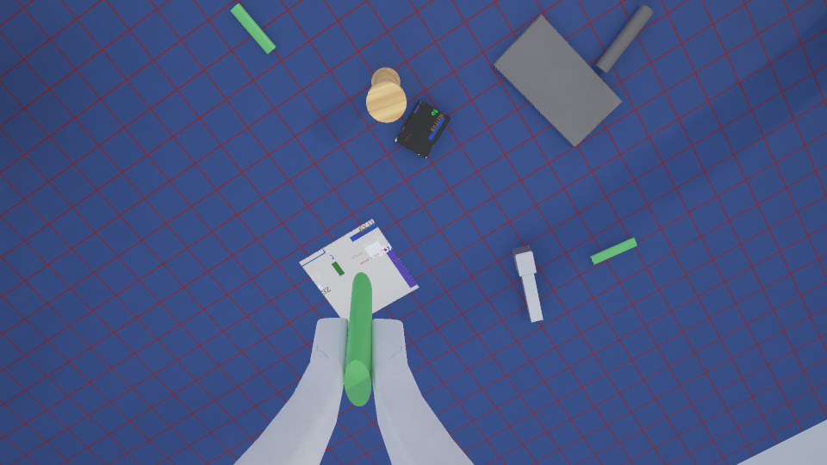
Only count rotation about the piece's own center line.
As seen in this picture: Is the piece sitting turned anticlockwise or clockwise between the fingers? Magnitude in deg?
6° anticlockwise
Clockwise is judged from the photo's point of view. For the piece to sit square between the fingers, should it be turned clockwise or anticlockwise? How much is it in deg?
6° clockwise
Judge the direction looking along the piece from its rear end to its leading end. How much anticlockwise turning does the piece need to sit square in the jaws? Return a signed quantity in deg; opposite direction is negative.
-6
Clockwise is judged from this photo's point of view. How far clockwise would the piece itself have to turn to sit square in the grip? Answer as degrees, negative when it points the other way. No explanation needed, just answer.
6
